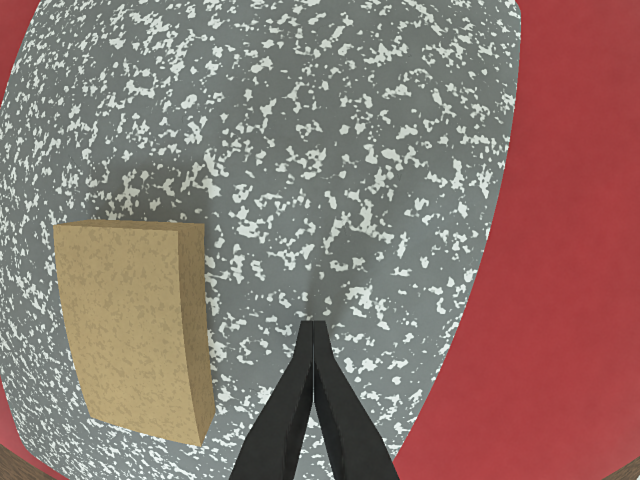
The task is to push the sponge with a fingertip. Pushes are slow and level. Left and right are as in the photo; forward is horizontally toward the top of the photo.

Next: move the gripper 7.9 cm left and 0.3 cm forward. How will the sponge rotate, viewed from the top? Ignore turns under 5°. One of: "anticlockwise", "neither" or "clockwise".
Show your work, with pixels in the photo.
The push goes from (313, 341) to (151, 327).
In the photo, it goes mostly left.
The center of mass is at (134, 333). Projected to the push's height, it's at (141, 327).
The push's line passes through the center of mass.
Pushing left, through the center of mass, slides it with almost no turn.
Answer: neither

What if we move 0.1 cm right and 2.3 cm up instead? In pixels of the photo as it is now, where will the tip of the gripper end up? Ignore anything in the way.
(316, 368)
